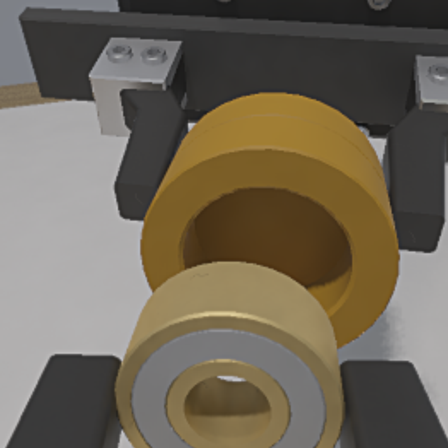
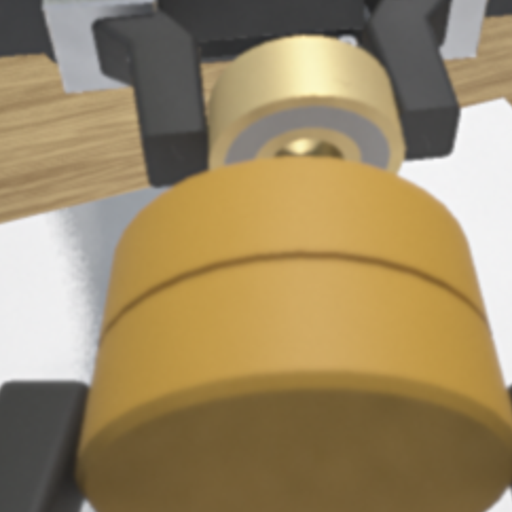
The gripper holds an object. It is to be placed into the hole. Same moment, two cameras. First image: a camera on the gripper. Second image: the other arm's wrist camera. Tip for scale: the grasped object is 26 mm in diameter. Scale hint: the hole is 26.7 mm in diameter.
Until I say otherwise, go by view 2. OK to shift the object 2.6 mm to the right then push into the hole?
Not yet. That move goes the wrong way. Tilt the object's back end 3° to the right and 6° away from the viewer, pivoting on its leading end. Shift the object 2.6 mm to the left. Then slide it straight in.
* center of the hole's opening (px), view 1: (265, 264)
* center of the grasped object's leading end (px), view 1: (234, 350)
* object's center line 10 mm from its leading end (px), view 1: (227, 405)
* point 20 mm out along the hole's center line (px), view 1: (253, 356)
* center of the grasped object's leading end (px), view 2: (307, 164)
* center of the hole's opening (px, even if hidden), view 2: (292, 281)
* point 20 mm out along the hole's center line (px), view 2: (287, 159)
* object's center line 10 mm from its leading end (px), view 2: (300, 110)
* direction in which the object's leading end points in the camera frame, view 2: [0.09, 0.77, -0.64]
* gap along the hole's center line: 19.2 mm
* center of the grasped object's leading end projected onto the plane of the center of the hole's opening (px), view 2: (315, 281)
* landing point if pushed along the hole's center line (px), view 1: (249, 263)
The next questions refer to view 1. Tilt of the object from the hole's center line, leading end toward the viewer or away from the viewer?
away
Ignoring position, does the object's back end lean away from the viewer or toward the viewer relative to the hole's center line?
toward
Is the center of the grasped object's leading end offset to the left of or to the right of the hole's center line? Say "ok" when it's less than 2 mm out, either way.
left
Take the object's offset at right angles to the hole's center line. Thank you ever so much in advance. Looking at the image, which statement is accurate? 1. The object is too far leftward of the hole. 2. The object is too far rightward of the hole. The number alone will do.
1
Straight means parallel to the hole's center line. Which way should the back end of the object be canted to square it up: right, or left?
It should be canted left.
